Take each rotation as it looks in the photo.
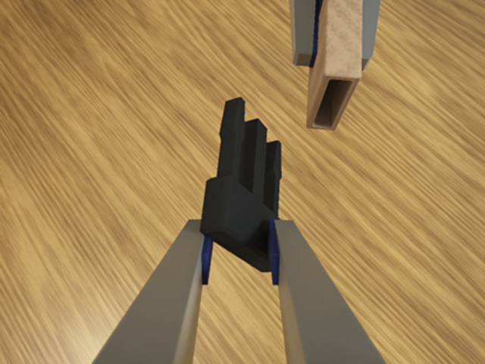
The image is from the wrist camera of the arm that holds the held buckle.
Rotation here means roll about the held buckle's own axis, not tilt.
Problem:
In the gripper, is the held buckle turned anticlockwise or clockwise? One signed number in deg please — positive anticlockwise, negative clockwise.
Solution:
30.4
